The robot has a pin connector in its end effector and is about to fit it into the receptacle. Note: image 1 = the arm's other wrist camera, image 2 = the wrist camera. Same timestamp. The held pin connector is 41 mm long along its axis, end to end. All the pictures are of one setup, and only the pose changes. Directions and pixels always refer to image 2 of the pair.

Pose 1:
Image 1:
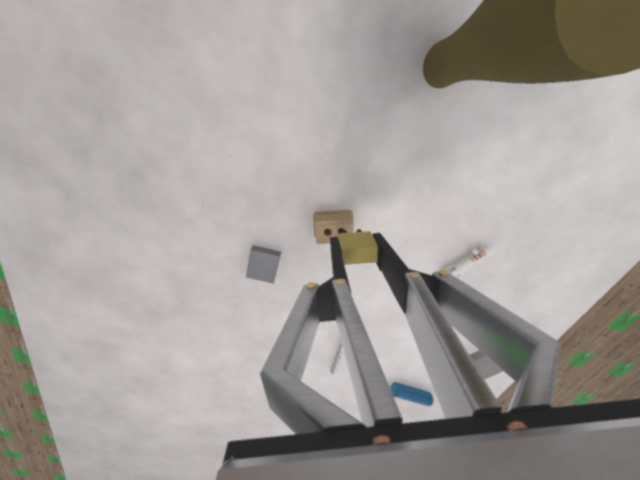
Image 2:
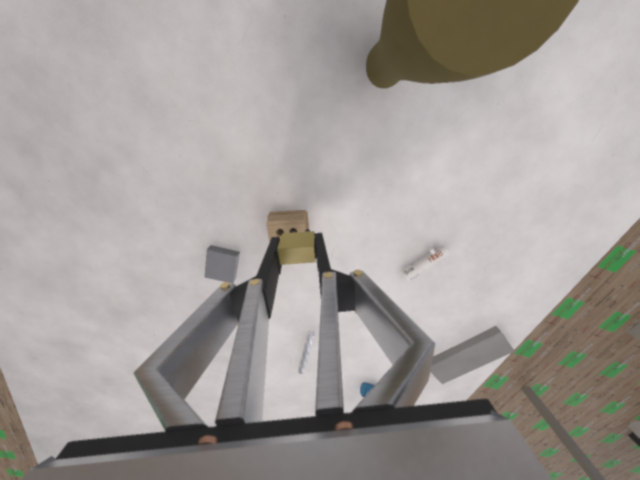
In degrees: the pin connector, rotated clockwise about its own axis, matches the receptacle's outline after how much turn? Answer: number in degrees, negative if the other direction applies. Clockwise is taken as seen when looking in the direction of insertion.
1
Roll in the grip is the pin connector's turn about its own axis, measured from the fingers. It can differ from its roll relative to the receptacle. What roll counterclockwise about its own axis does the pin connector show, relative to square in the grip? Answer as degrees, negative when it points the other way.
0
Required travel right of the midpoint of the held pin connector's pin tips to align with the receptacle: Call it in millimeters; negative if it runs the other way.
-12
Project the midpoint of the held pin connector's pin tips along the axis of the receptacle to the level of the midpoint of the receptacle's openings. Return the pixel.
(301, 226)

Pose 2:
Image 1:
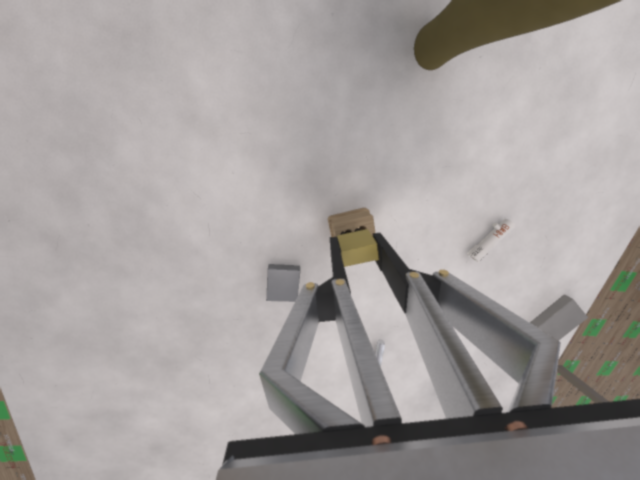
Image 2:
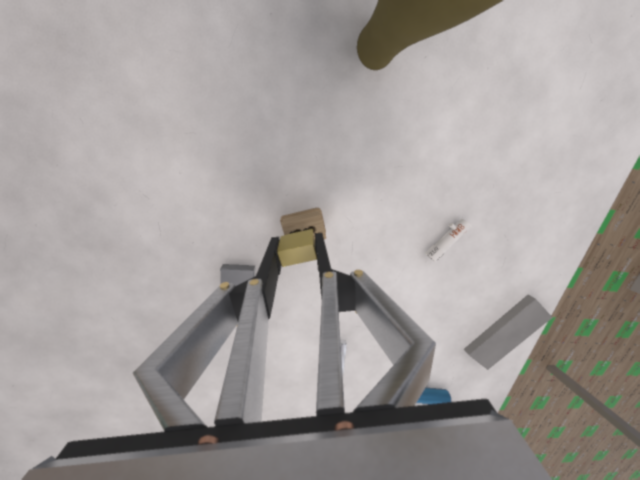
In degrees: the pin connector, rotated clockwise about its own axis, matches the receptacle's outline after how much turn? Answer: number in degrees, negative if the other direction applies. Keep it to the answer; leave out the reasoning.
0
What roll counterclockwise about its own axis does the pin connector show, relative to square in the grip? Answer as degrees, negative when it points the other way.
8
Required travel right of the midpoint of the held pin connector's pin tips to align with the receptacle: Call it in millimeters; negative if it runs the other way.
5
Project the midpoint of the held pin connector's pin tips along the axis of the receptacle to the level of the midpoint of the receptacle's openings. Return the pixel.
(298, 231)

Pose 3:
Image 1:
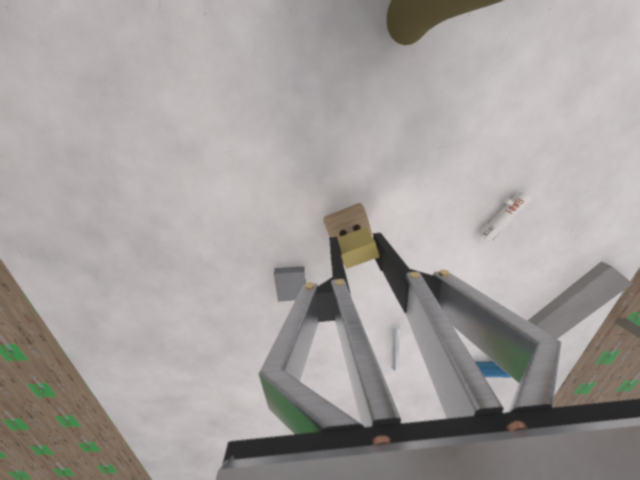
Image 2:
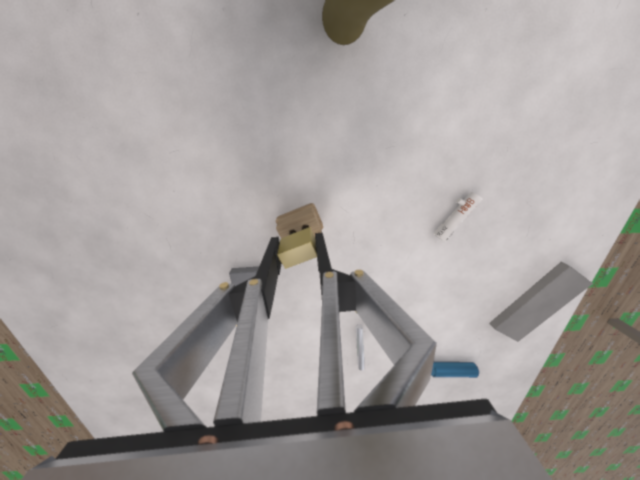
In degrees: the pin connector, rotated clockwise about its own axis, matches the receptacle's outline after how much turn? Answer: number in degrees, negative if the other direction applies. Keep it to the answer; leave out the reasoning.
0
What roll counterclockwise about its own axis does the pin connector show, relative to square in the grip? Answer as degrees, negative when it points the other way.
17
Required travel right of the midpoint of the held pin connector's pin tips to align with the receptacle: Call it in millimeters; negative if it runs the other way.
0
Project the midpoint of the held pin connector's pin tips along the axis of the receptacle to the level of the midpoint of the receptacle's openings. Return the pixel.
(299, 231)

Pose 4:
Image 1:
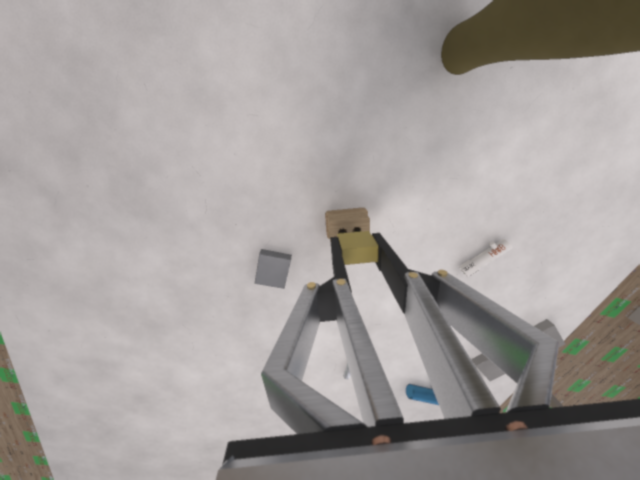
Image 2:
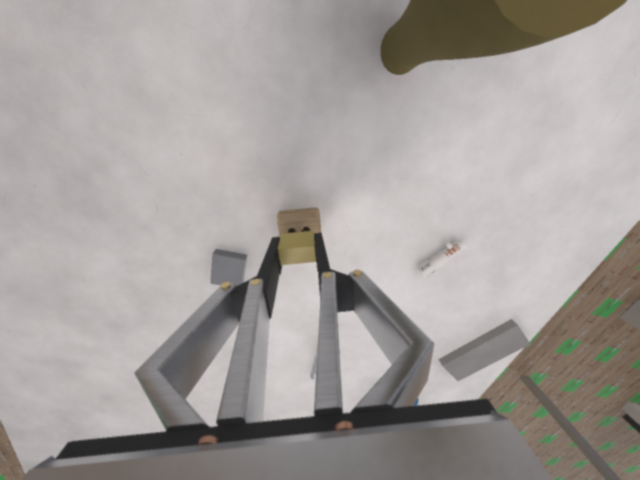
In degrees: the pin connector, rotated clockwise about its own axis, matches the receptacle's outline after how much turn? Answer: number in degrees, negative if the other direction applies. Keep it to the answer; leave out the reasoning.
0
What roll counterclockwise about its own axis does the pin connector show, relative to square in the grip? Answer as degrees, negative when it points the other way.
0
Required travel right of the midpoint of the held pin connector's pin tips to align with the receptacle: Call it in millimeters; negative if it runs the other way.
0
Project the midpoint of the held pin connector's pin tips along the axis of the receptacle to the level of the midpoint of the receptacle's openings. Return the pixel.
(299, 231)
